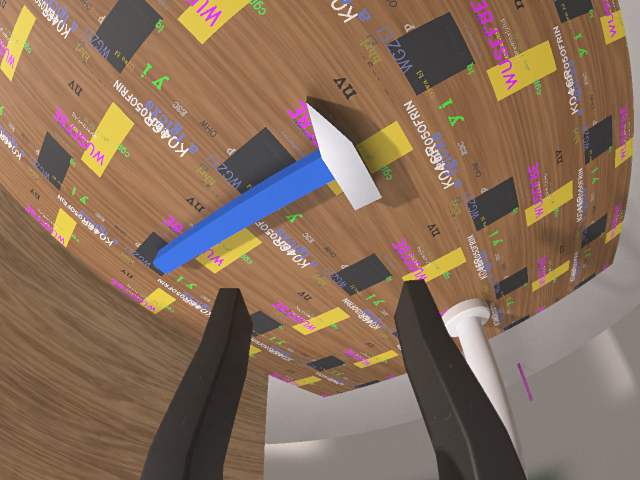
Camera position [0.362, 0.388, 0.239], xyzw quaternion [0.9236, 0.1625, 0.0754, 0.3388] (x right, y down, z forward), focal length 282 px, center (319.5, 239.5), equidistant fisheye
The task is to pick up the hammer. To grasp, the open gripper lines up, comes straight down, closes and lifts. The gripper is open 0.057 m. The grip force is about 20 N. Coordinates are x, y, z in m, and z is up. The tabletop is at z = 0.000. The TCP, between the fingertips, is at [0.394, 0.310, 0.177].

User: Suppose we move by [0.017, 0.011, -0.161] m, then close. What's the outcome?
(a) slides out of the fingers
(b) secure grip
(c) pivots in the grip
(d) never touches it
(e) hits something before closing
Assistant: b

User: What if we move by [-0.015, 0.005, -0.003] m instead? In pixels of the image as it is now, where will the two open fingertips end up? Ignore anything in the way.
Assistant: [209, 284] and [367, 279]

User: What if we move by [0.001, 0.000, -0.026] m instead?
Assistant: [257, 260] and [387, 254]

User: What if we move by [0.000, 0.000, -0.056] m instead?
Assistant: [263, 219] and [373, 214]

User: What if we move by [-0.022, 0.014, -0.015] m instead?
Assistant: [202, 240] and [357, 232]

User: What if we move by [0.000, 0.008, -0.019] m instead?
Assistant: [257, 258] and [398, 252]

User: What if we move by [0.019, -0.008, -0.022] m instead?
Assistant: [290, 286] and [412, 280]

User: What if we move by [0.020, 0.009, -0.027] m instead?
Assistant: [305, 255] and [431, 248]

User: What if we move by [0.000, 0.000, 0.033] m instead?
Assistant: [235, 390] and [417, 382]
